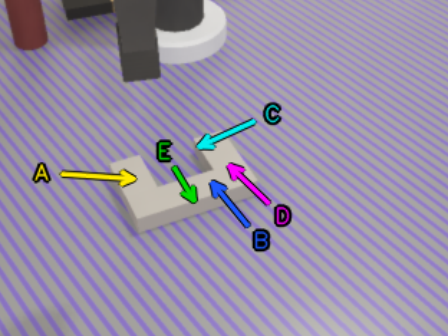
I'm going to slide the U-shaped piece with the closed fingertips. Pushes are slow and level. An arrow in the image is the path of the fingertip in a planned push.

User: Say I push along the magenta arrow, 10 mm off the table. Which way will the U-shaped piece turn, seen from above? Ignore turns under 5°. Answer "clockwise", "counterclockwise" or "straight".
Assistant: counterclockwise
